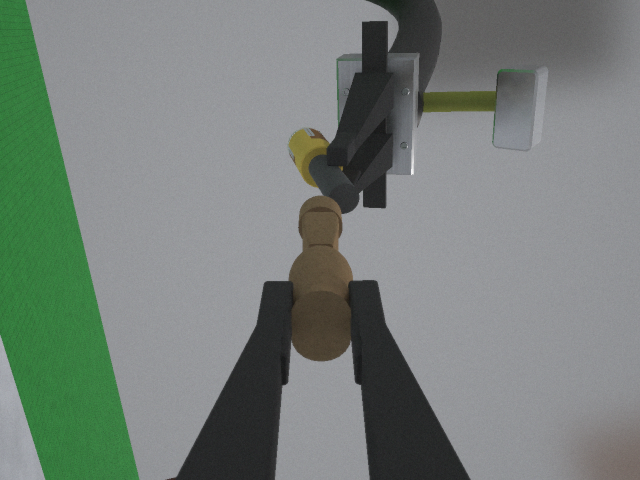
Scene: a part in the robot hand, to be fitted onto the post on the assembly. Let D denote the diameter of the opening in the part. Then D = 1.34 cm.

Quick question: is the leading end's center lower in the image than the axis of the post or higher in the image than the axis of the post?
lower
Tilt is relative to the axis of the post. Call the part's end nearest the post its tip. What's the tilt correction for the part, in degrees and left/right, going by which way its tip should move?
11° left
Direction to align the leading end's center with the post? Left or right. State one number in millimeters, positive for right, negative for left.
10
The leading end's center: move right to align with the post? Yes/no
yes
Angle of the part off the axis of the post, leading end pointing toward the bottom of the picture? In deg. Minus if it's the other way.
-1
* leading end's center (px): (320, 215)
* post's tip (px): (344, 198)
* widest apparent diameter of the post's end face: 32 px
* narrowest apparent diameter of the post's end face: 29 px
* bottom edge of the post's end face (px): (343, 213)
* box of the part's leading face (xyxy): [299, 195, 341, 234]
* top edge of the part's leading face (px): (320, 195)
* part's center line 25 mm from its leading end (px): (320, 240)
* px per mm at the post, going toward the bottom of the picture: 2.3
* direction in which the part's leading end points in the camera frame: [0.00, -0.41, 0.91]
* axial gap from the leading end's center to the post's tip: 2 mm
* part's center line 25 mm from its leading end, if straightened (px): (333, 239)
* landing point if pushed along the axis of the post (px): (319, 213)
